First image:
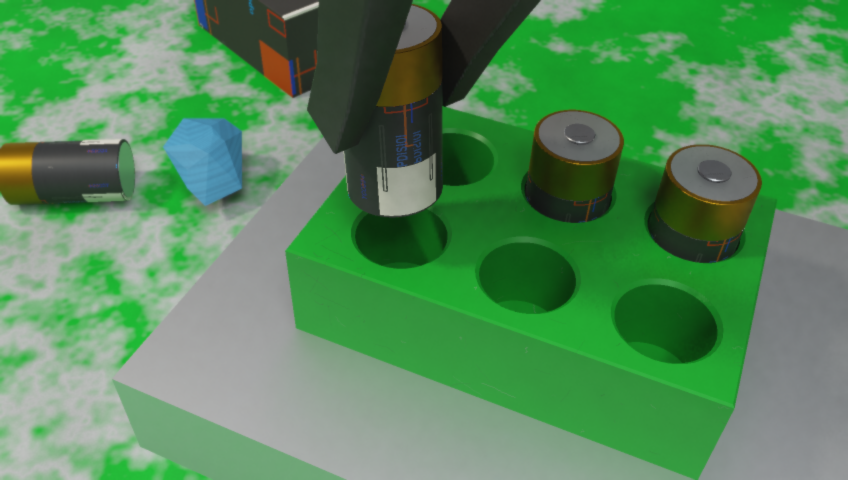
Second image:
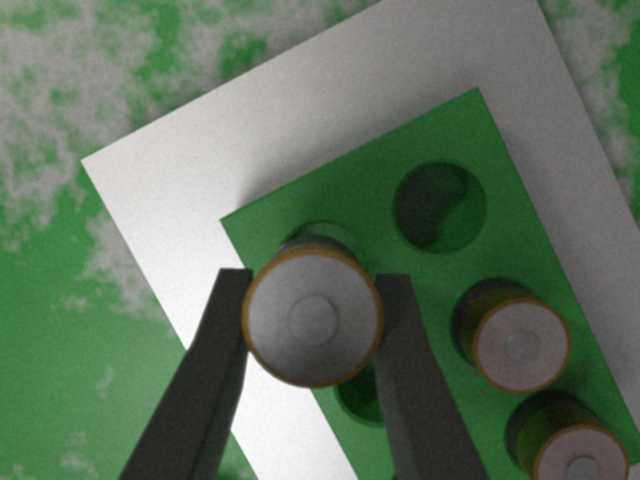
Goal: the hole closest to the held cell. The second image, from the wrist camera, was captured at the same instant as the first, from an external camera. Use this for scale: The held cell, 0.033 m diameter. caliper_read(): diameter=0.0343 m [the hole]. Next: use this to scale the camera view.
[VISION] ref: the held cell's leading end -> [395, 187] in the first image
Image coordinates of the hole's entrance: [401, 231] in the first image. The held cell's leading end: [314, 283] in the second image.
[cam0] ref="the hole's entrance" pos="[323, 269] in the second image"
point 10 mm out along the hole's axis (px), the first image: [401, 212]
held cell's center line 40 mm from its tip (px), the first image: [389, 87]
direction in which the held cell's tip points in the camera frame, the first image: [0.02, 0.74, 0.67]
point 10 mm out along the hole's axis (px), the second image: [323, 274]
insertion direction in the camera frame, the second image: [0.00, -0.13, 0.99]
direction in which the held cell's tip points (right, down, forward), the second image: [0.00, -0.06, 1.00]
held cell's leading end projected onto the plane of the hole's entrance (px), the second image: [314, 270]
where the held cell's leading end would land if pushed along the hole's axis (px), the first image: [395, 236]

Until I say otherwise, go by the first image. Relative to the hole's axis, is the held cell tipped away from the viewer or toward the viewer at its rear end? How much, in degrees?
away, 3°

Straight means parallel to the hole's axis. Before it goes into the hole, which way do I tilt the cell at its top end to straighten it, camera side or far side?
Camera side

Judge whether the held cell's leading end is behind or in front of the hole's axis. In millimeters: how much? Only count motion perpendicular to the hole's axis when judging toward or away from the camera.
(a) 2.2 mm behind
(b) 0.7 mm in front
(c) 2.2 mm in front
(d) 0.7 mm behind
c

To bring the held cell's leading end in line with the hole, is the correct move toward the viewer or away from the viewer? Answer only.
away

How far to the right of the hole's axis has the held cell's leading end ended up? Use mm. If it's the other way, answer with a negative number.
-2.2

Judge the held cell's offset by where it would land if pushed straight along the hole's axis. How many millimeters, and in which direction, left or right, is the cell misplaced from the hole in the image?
2.2 mm, left

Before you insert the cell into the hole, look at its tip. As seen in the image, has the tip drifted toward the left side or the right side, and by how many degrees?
The right side, 2 degrees

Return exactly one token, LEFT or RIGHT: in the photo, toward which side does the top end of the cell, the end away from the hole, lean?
LEFT

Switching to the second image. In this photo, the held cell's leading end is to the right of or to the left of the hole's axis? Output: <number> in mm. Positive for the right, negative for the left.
-3.1

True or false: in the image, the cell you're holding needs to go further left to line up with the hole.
False
